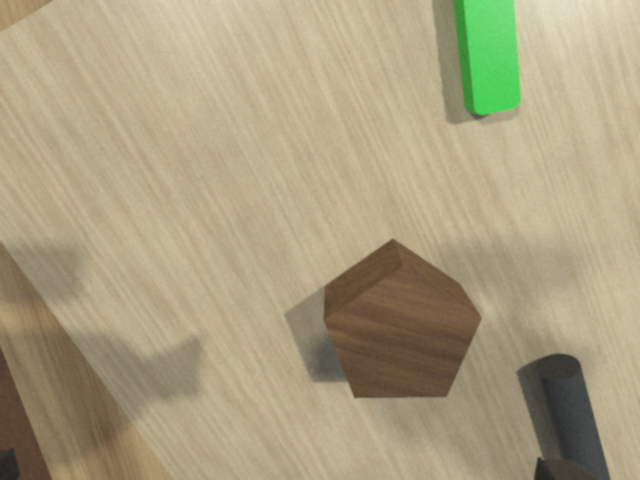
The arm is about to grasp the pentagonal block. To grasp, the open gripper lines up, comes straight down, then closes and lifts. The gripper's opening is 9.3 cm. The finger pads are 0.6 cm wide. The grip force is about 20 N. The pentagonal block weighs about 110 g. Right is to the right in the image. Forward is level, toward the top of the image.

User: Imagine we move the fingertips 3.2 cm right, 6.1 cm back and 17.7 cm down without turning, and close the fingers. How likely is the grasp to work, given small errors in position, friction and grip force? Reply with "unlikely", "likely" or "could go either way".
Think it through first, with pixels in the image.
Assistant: Open fingertips: (286, 315) and (449, 316)
Their height above the table: 1.6 cm
Way in: a finger hits the pentagonal block at (463, 336).
Answer: unlikely
